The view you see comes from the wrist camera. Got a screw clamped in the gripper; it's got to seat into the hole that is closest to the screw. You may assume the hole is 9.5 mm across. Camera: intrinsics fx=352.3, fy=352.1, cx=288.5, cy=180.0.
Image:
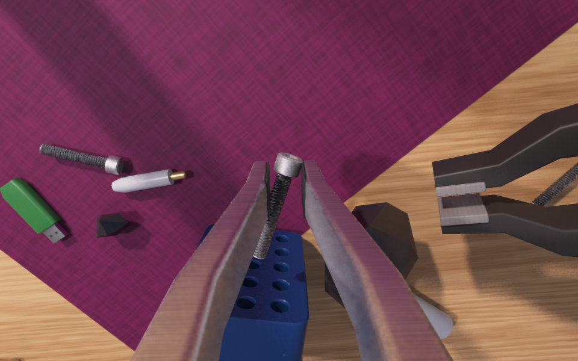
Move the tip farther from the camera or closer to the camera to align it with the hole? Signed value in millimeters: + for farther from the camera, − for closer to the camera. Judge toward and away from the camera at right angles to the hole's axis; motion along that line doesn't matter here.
-0.9
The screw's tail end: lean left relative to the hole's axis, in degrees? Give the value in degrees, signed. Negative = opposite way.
-11.1
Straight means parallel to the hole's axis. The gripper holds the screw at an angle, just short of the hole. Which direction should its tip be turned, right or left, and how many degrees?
Right, 11.1 degrees
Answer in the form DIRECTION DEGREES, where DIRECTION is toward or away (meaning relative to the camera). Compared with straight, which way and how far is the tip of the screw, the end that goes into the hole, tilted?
toward 3.5
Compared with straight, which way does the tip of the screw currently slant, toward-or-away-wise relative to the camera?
Toward the camera
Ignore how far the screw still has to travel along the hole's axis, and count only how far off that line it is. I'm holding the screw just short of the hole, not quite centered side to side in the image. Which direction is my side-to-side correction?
Leftward.
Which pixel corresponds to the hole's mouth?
(246, 302)
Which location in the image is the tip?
(258, 255)
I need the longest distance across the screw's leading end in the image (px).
15
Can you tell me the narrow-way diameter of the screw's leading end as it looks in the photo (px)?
7
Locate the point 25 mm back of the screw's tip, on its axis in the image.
(273, 210)
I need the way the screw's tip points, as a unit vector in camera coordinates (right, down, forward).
[-0.31, 0.92, 0.26]
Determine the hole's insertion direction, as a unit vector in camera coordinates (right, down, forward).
[-0.12, 0.93, 0.33]
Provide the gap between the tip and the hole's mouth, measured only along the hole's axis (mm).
28.5
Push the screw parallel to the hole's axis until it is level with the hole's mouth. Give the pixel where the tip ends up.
(253, 301)
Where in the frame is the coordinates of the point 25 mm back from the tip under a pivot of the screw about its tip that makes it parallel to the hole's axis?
(263, 209)
